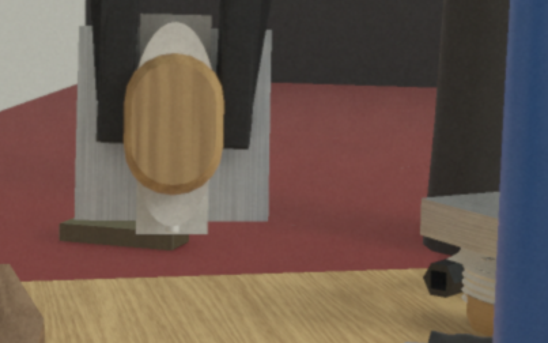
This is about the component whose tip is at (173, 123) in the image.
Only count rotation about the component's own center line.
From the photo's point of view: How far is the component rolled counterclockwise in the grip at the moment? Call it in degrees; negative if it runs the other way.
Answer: 2
